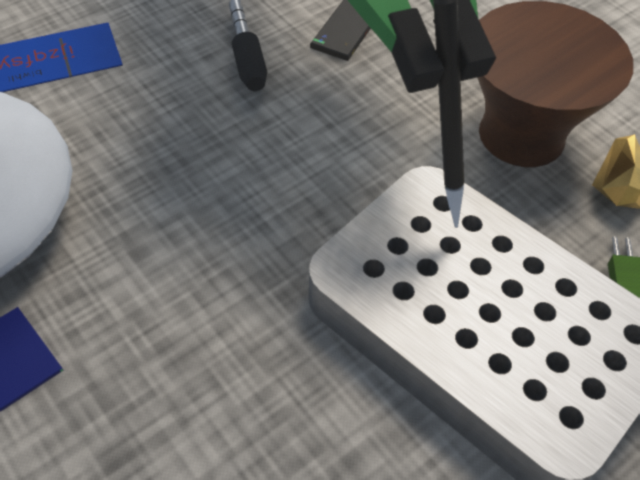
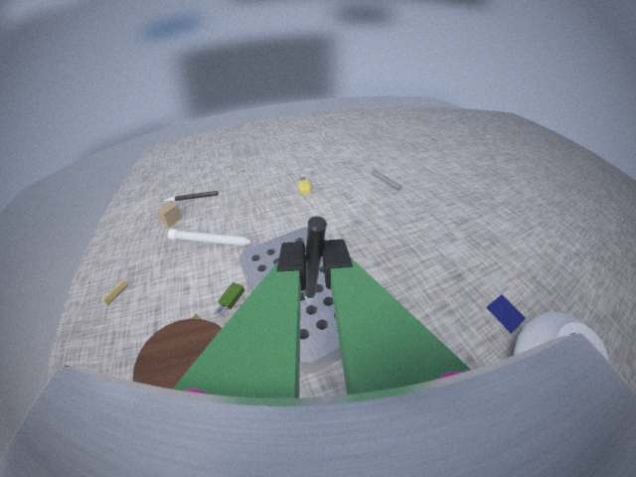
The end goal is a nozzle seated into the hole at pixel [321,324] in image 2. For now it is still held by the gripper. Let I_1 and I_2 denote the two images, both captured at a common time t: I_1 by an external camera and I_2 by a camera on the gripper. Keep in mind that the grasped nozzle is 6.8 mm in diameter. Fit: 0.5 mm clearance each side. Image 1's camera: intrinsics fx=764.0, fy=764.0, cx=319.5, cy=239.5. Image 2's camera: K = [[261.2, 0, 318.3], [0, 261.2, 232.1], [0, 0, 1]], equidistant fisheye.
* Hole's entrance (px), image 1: x=421, y=224
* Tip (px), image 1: x=456, y=226
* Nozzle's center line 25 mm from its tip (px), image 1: x=453, y=169
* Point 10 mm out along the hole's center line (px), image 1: x=424, y=207
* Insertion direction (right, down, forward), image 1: [-0.03, 0.58, 0.81]
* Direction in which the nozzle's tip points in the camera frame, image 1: [0.15, 0.76, 0.64]
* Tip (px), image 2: x=308, y=303
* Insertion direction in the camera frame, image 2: [0.03, 0.78, 0.62]
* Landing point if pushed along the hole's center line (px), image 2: x=309, y=311
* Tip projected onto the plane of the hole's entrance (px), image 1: x=452, y=241
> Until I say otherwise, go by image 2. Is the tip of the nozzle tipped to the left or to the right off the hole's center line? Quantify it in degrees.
Left, 5°
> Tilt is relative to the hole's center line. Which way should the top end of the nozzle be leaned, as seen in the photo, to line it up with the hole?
Left
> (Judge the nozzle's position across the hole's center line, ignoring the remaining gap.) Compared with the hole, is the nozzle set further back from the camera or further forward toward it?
Further back
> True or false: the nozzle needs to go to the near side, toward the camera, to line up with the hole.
True
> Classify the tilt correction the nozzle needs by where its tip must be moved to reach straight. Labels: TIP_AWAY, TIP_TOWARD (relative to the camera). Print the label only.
TIP_TOWARD
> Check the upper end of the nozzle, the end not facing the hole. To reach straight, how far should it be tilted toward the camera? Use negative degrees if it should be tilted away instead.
-17°
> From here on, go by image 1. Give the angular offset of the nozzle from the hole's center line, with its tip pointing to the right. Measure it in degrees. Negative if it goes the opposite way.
14
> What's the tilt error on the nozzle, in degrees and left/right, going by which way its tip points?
14° right
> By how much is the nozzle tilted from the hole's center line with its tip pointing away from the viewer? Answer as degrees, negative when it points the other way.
-11
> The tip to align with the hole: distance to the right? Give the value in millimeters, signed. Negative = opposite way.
-12
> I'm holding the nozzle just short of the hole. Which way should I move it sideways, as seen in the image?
Left.
